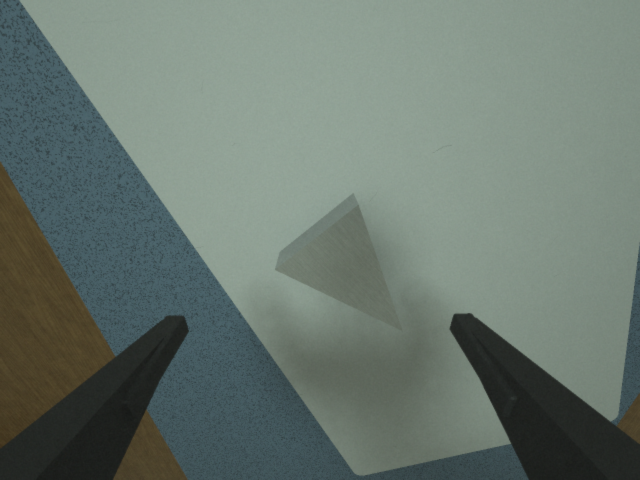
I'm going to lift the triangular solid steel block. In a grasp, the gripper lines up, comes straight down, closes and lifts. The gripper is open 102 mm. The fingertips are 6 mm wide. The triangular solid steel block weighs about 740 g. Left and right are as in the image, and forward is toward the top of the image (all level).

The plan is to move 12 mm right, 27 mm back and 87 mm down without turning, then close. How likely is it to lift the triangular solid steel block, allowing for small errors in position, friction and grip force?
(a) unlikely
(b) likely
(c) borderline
c
